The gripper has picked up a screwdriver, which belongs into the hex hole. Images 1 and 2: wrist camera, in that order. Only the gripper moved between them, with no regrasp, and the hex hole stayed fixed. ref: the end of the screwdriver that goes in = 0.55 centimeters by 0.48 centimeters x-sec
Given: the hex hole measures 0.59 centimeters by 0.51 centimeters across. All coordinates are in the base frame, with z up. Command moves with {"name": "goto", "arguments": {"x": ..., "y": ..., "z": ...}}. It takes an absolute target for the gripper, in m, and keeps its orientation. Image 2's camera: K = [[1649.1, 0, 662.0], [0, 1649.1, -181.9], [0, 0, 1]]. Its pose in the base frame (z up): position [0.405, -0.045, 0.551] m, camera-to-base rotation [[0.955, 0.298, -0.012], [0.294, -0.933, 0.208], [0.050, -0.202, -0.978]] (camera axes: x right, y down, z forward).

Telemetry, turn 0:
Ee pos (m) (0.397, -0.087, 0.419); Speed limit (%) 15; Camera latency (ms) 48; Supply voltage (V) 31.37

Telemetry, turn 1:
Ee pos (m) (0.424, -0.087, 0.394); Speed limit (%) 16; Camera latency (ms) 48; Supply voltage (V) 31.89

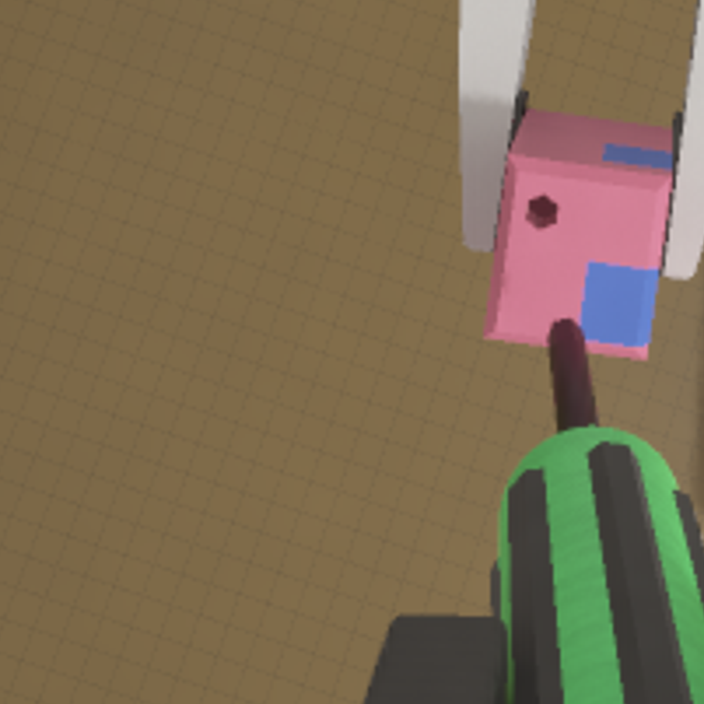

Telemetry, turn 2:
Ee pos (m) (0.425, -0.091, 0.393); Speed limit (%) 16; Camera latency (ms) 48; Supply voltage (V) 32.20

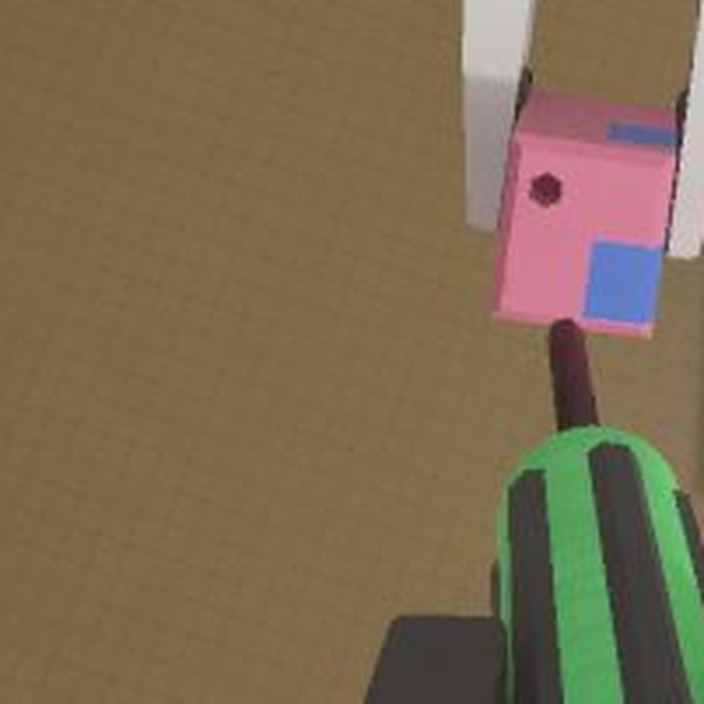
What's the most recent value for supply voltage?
32.20 V
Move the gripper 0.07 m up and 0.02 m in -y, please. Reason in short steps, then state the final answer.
Now at (0.425, -0.091, 0.393)
Move by (0.000, -0.020, 0.070)
x: 0.425 + 0.000 = 0.425
y: -0.091 - 0.020 = -0.111
z: 0.393 + 0.070 = 0.463
Final answer: {"name": "goto", "arguments": {"x": 0.425, "y": -0.111, "z": 0.463}}
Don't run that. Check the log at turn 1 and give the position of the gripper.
(0.424, -0.087, 0.394)
